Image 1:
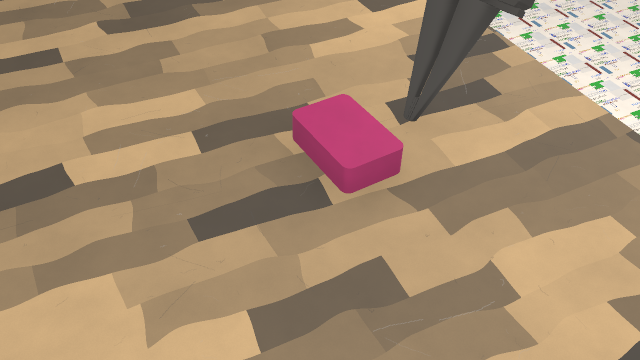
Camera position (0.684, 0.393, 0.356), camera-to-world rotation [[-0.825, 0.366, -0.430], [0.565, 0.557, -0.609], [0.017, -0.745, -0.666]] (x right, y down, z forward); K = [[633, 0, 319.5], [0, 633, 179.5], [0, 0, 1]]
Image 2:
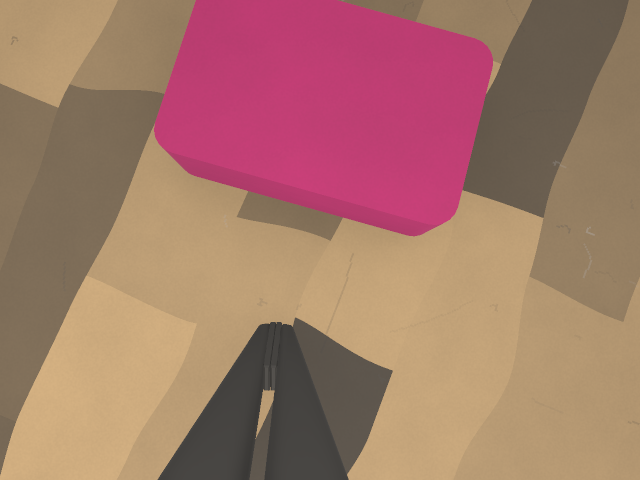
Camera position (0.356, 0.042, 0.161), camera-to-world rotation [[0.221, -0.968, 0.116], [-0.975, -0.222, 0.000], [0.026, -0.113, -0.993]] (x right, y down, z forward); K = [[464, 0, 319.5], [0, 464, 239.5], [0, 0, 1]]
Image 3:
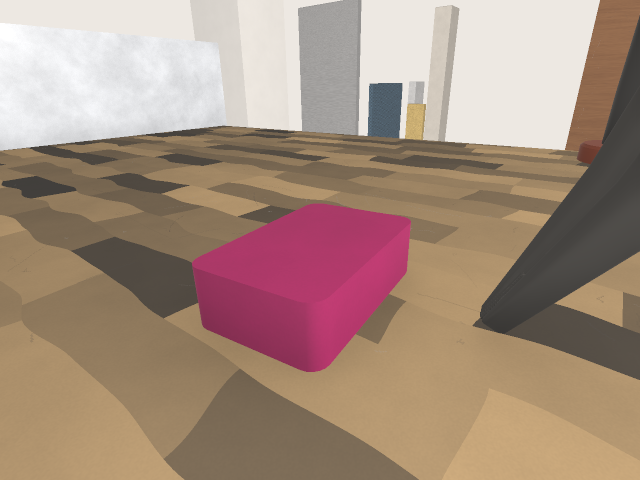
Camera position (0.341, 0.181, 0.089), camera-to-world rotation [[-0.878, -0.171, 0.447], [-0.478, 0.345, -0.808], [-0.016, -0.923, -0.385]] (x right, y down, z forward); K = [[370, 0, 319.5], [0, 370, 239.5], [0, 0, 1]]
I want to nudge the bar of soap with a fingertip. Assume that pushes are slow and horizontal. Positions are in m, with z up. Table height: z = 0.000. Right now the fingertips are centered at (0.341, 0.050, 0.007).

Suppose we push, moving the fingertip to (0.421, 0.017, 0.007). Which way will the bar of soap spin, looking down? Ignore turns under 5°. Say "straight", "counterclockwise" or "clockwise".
counterclockwise
